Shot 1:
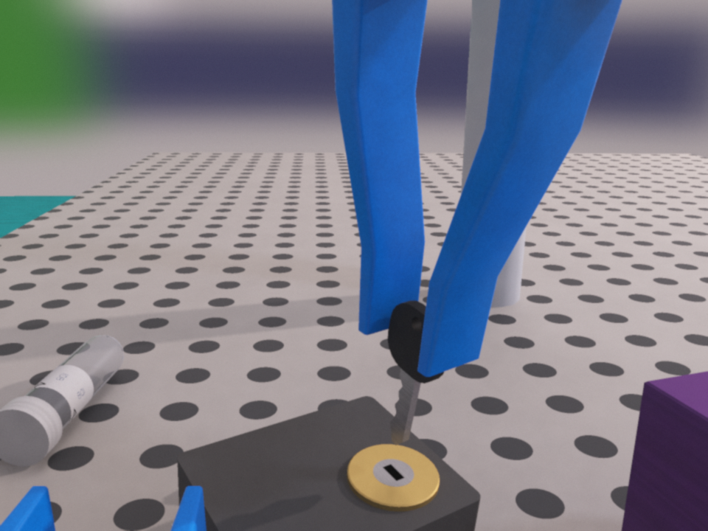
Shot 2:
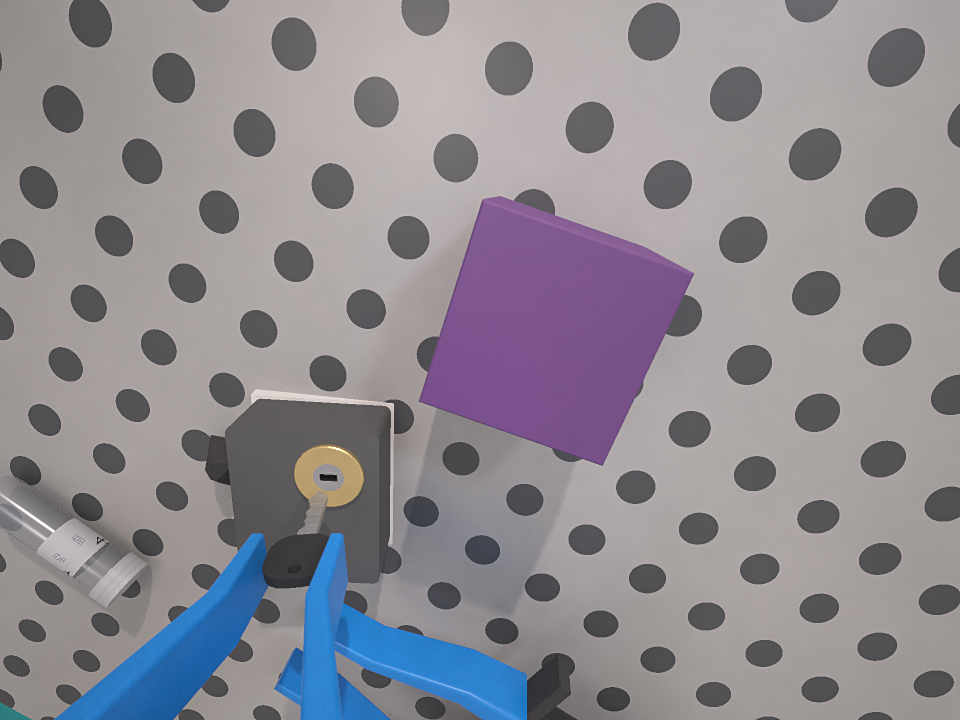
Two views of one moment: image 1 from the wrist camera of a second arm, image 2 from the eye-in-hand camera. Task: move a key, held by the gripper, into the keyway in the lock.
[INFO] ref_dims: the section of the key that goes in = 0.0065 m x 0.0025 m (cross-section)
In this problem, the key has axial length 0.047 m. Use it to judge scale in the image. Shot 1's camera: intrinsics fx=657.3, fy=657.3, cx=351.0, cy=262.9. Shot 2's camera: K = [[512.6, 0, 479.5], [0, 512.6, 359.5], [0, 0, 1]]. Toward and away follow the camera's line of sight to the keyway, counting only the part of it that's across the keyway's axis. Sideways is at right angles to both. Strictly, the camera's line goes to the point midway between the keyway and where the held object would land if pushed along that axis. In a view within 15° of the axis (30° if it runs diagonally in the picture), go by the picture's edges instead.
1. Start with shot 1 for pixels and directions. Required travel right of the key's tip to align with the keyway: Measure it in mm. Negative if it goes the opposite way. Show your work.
Tip at [396, 442], keyway at [393, 472]
Gap along the axis ≈ 11.3 mm
Pushed straight in, it lands at [393, 472]
Its miss has a component of 0.1 px left
Scale that way ≈ 3.3 px/mm
Offset = 0.1 / 3.3 = 0.0 mm
Answer: 0.0

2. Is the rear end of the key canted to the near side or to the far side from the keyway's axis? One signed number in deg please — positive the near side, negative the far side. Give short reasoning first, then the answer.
If it were straight, the key would be seen about 53° from end-on
It's seen about 48° from end-on
Its rear end leans 53 - 48 = 5° to the near side, so its tip points to the far side
Answer: +5

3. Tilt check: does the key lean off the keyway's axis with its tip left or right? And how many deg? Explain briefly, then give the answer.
Tip at [396, 442]
30 mm back along its center line: [413, 360]
If it were straight, that would be at [406, 354]
The difference has a component of 7.4 px right
At about 3.6 px/mm, that's 7.4 / 3.6 = 2.1 mm
Its rear end leans asin(2.1 / 30) = 4° that way, so its tip points left
Answer: Left, 4°
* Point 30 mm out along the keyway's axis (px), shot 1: [403, 388]
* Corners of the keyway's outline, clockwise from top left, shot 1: [382, 467], [390, 464], [404, 477], [396, 481]
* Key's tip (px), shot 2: [320, 493]
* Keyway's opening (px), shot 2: [328, 477]
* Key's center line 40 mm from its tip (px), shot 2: [296, 567]
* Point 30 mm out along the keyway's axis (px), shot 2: [304, 524]
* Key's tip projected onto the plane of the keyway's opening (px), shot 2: [328, 477]
